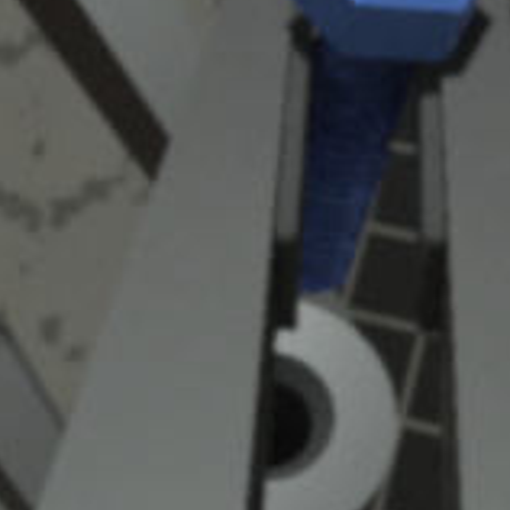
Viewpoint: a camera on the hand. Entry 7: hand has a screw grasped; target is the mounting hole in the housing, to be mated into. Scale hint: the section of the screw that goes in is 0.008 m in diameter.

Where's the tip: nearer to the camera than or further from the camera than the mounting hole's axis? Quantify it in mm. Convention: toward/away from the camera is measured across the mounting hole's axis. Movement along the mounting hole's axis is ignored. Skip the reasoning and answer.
Further, 2 mm
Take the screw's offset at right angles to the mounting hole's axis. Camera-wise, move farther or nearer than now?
Nearer
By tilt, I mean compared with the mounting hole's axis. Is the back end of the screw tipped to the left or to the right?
right
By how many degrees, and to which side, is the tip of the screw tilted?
4° to the left
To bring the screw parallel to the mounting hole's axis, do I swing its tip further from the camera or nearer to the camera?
Further
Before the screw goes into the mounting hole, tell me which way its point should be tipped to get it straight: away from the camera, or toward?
Away
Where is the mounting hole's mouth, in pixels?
x=267, y=414
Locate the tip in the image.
x=304, y=257
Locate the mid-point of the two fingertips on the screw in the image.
x=365, y=13
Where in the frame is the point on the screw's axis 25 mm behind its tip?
x=369, y=37
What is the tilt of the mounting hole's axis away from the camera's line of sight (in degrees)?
26°
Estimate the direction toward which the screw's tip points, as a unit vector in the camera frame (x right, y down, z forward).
[-0.23, 0.79, 0.57]
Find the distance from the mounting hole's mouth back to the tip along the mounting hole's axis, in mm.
24 mm
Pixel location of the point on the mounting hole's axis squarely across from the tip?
x=292, y=276
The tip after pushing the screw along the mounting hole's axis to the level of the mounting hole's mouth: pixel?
x=278, y=396
